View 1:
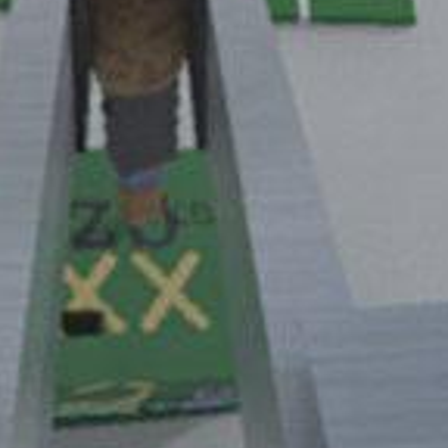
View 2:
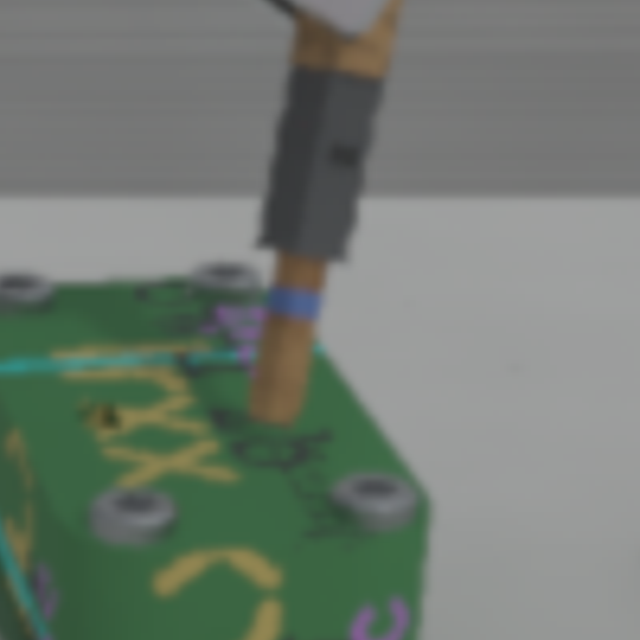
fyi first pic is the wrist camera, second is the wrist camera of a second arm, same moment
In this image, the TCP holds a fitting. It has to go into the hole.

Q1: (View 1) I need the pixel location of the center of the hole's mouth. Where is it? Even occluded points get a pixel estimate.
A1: (82, 323)
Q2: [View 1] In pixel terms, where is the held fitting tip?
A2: (142, 216)
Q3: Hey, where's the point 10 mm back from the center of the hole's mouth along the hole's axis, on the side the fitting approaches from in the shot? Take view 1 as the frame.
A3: (104, 294)
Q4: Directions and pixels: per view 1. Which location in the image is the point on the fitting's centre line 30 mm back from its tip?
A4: (139, 51)
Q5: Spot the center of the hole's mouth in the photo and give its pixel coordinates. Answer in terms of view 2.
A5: (98, 415)
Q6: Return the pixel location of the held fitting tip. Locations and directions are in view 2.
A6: (268, 420)
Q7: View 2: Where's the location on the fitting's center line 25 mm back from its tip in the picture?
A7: (330, 105)
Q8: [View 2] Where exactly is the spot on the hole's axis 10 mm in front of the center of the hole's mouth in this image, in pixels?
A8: (102, 299)
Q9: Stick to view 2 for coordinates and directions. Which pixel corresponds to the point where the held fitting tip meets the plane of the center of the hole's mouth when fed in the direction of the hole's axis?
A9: (267, 443)
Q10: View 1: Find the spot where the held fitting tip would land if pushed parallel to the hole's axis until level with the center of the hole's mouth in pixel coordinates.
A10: (137, 223)
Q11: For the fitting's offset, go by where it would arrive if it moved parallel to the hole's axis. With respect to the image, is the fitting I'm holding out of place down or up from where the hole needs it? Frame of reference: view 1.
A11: up
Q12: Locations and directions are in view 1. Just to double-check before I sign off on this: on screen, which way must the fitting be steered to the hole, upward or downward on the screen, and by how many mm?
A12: Downward, 14 mm
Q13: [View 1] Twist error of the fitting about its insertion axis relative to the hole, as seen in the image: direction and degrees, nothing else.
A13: counterclockwise 14°
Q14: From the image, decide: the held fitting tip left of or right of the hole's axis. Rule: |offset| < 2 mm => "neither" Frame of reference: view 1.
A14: right
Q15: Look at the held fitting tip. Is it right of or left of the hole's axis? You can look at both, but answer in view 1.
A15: right
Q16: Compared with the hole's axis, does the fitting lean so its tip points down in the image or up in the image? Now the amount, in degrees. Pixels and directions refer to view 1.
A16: down, 10 degrees
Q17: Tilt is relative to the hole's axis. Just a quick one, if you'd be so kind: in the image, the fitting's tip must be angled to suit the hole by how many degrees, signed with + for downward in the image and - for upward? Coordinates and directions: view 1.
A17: -10°
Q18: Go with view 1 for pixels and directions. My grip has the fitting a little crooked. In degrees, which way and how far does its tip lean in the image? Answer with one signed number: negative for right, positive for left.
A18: -17°
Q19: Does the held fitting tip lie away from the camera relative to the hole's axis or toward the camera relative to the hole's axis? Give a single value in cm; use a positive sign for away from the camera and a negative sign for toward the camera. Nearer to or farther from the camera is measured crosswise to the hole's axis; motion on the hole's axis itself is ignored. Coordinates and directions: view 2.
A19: -0.5
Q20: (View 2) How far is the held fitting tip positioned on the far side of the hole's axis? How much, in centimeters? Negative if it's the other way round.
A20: -0.5
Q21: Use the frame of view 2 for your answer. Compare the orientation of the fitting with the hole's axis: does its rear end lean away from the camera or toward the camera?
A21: away
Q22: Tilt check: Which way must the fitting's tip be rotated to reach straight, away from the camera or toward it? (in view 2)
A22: The tip must be rotated 18° away from the camera.
